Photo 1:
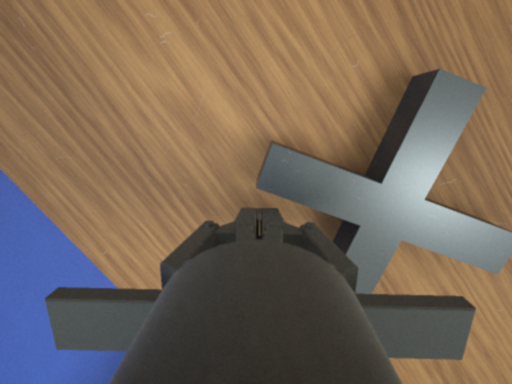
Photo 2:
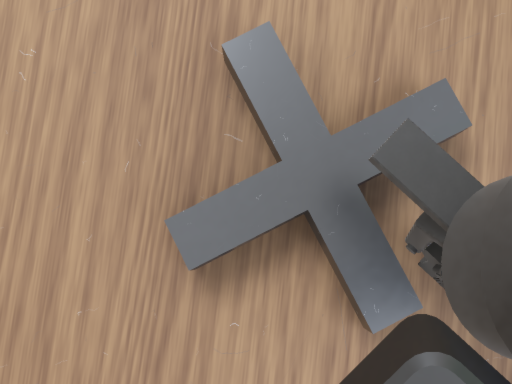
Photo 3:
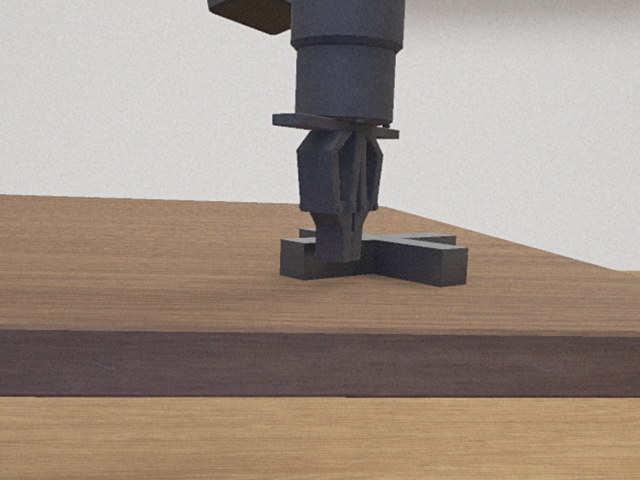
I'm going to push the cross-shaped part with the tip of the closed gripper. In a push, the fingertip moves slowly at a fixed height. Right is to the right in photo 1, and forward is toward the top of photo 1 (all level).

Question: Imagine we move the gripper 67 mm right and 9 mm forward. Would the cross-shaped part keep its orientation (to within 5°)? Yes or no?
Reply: Yes
